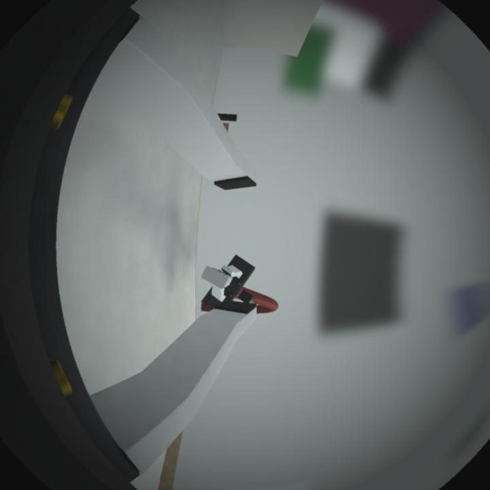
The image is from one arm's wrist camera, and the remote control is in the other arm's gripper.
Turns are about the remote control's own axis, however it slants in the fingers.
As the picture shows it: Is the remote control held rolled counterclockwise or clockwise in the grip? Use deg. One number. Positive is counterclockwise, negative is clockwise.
+8
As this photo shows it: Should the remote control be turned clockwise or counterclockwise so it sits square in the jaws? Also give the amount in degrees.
clockwise, 8 degrees
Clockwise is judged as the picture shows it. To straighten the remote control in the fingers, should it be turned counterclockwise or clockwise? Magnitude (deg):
clockwise, 8 degrees
